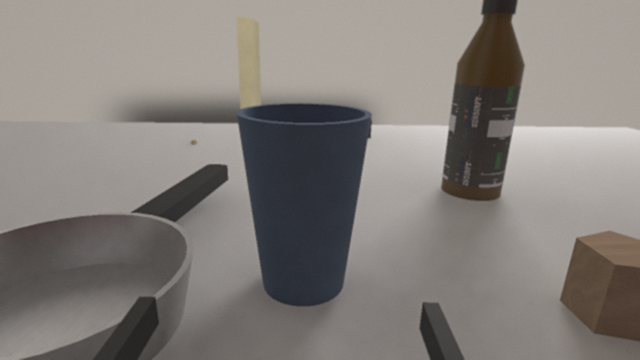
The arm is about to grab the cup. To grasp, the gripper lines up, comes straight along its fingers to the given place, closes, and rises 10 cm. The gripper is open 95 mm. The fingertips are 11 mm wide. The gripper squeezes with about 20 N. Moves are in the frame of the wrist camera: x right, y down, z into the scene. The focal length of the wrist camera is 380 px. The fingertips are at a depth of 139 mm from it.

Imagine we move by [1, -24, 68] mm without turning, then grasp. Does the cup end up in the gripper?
No

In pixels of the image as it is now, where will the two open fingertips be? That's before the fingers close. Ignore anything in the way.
[214, 221] and [388, 225]

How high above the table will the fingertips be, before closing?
54 mm
